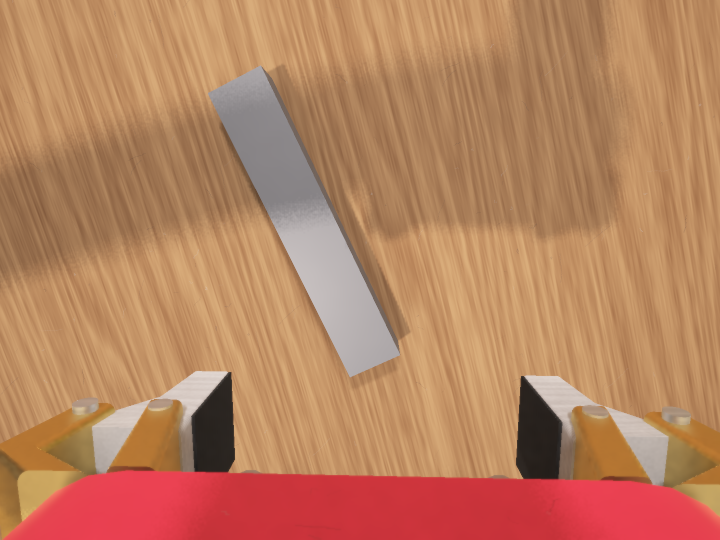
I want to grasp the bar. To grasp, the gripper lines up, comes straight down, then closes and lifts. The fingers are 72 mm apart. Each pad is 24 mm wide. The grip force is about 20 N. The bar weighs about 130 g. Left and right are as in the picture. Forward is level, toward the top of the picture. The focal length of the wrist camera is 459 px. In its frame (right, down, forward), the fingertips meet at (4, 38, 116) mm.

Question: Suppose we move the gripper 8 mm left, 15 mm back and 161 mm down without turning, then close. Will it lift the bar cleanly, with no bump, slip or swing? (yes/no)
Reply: yes

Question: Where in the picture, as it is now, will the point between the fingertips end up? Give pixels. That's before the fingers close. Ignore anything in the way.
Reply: (361, 315)

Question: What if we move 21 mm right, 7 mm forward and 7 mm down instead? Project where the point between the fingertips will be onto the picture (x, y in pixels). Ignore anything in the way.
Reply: (453, 381)

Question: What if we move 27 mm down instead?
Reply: (374, 378)

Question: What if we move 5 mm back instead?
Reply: (374, 437)

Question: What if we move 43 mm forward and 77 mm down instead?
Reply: (375, 227)

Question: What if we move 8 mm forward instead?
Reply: (374, 386)

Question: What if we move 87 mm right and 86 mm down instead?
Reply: (576, 327)
